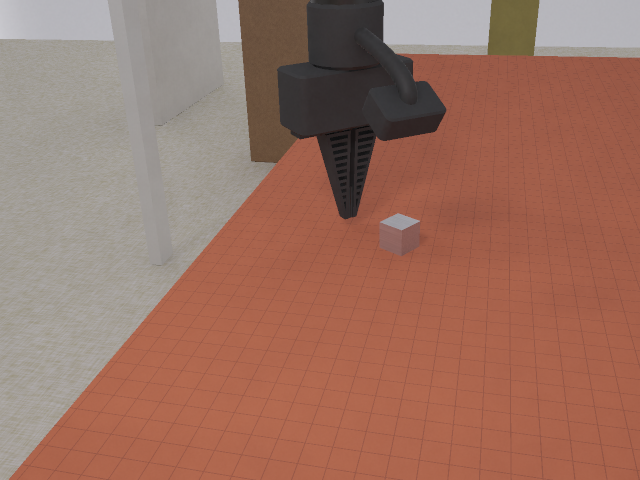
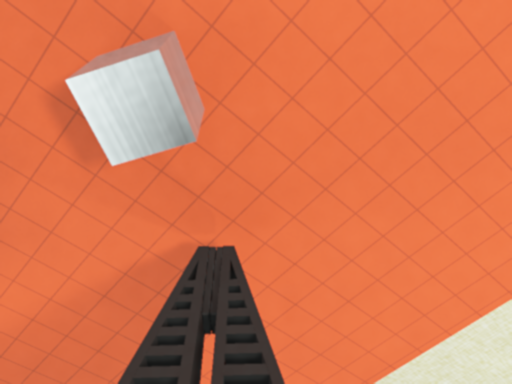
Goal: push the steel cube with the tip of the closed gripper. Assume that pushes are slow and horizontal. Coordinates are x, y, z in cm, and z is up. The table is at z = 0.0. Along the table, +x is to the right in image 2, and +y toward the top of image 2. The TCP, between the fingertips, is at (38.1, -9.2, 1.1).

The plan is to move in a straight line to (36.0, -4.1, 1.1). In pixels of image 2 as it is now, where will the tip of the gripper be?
(140, 128)

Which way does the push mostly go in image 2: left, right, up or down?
up

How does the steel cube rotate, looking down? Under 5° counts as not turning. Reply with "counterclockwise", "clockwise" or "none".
clockwise

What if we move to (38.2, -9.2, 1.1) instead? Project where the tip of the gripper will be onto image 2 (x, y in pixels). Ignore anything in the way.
(218, 255)

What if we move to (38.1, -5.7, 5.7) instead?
(197, 265)
